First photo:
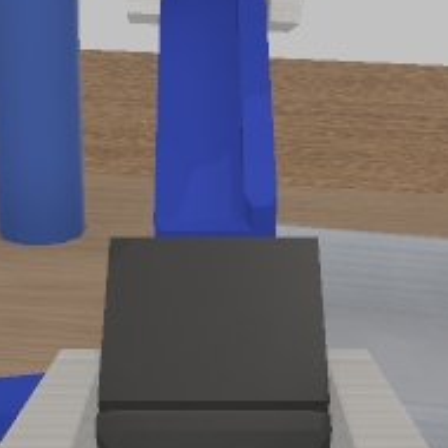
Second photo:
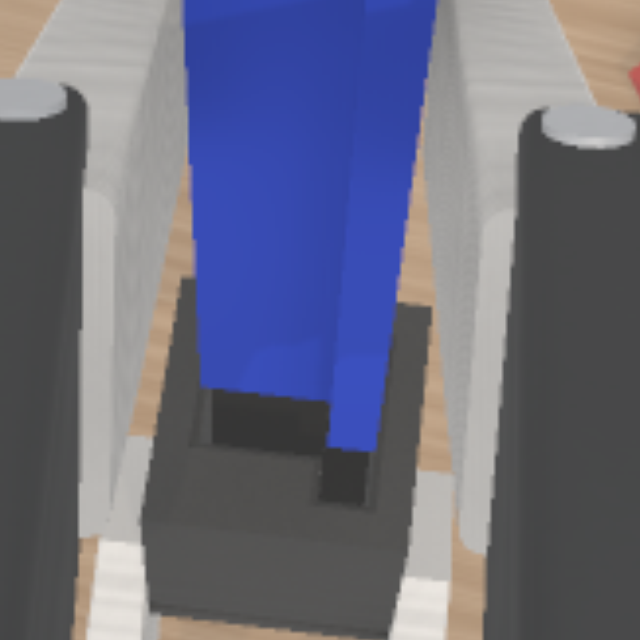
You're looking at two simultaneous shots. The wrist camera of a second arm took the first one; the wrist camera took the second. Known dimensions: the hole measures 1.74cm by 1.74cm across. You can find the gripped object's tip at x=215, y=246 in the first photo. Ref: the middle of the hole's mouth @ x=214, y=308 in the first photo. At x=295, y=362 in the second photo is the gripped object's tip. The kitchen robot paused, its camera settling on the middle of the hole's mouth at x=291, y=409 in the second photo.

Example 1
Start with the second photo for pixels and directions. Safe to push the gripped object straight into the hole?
Yes. It's lined up and straight, so push it straight in.
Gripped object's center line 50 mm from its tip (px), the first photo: x=212, y=32
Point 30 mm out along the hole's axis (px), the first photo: x=214, y=160
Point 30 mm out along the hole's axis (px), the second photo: x=300, y=279
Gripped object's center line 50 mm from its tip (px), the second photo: x=307, y=93
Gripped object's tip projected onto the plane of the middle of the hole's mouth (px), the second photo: x=292, y=409
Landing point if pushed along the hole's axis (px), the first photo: x=214, y=308
